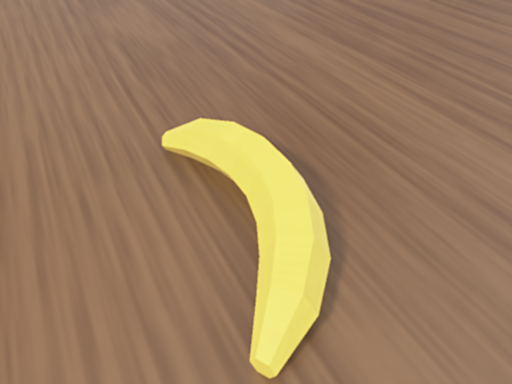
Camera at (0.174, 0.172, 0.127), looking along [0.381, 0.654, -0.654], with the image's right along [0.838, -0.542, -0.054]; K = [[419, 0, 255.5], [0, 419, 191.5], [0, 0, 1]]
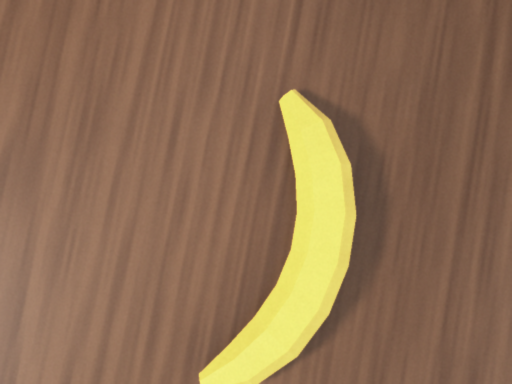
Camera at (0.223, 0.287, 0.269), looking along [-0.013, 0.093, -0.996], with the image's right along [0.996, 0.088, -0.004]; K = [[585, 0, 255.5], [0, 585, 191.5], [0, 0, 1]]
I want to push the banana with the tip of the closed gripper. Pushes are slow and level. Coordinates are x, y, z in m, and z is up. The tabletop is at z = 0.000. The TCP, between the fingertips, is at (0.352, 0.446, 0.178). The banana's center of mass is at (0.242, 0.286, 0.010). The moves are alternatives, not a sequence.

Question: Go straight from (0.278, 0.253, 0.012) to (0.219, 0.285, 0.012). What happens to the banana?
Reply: It slides, and turns clockwise by about 35° (seen from above).

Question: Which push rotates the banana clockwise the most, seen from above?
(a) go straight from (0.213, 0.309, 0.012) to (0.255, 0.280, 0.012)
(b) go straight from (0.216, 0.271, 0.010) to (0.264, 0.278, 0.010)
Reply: (a)
